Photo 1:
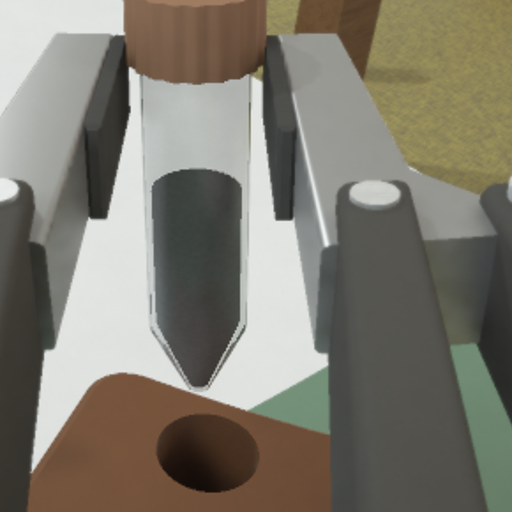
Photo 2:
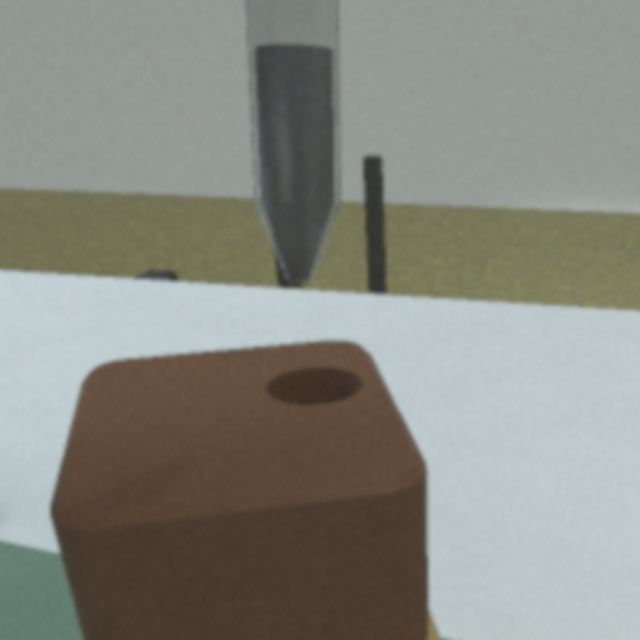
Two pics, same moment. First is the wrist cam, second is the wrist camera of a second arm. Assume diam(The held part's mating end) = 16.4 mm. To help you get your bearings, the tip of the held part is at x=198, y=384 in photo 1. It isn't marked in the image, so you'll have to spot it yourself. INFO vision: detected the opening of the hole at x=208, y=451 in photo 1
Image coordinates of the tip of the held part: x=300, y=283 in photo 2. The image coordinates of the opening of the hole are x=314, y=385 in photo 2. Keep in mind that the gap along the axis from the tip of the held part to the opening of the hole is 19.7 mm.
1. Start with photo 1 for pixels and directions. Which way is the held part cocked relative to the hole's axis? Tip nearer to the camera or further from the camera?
nearer

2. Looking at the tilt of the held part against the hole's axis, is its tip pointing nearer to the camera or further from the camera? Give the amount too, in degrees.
6° nearer

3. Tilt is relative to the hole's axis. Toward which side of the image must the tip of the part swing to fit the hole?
Left
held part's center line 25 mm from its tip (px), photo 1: x=197, y=272
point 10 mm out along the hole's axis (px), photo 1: x=215, y=421
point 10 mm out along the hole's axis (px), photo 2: x=310, y=338
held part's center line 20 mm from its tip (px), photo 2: x=297, y=174
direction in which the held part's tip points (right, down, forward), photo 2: [-0.02, 0.93, 0.36]
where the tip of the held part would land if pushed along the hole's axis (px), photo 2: x=308, y=378
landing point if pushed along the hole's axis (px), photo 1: x=185, y=447

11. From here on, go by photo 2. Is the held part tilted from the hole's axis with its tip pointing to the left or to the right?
left

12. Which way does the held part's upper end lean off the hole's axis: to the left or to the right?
right
